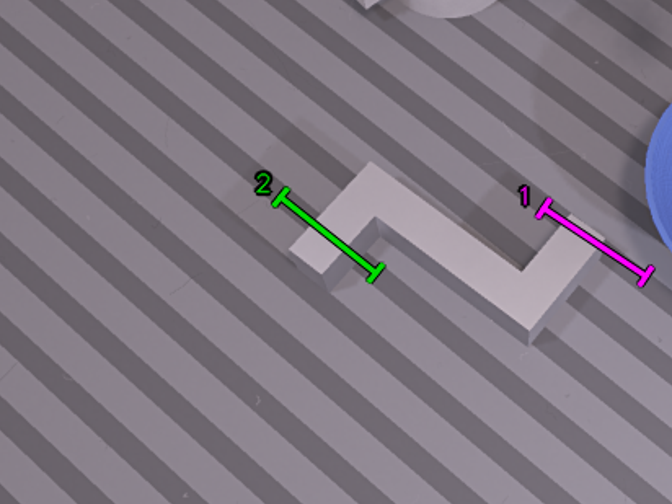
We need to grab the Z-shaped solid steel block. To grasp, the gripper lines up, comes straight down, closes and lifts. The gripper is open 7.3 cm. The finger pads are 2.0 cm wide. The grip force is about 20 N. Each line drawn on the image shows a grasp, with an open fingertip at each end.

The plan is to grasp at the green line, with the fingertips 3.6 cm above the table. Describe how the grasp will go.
The fingers miss it, and close on air.
